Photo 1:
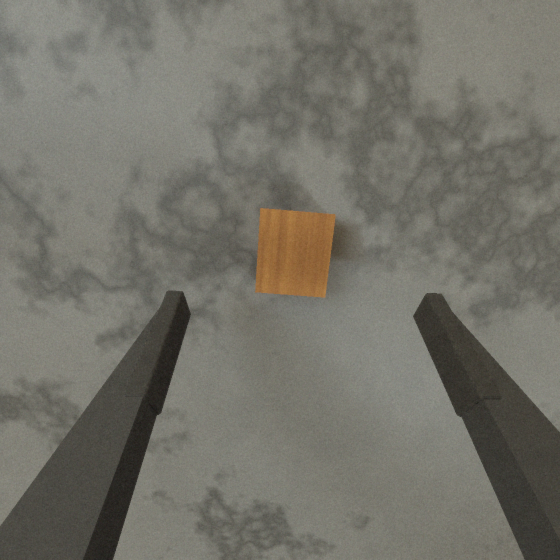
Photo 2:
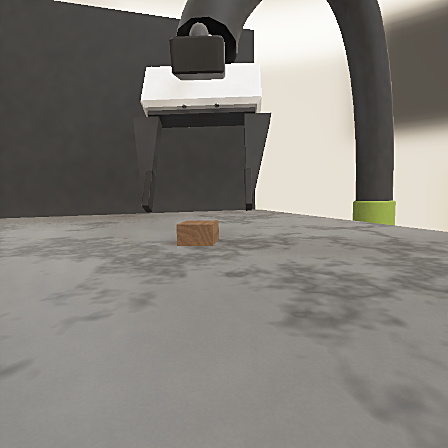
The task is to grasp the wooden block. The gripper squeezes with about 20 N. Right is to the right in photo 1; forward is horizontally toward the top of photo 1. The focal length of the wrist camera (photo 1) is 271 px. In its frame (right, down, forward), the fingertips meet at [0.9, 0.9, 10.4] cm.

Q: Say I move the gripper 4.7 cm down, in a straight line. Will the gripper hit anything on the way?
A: Yes.

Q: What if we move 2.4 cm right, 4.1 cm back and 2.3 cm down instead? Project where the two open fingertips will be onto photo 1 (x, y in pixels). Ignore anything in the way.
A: [257, 364] and [432, 365]

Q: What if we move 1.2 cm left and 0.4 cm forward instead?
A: [155, 291] and [389, 294]

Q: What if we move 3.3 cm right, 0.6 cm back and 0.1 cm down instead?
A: [273, 316] and [498, 318]
